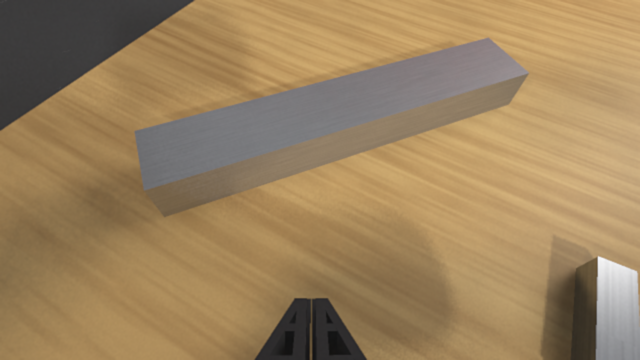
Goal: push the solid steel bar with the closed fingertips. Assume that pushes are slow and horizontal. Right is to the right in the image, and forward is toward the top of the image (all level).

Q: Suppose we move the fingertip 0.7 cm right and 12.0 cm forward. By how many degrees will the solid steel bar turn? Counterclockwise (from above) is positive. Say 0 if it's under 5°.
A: -38

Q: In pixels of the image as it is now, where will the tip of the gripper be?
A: (329, 49)

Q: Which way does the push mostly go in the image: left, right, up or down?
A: up

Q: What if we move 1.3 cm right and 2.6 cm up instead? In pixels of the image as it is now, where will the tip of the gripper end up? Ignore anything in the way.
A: (370, 277)

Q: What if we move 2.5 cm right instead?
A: (397, 306)

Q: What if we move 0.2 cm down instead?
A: (311, 307)

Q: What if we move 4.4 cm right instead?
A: (463, 306)

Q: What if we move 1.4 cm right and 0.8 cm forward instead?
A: (357, 277)
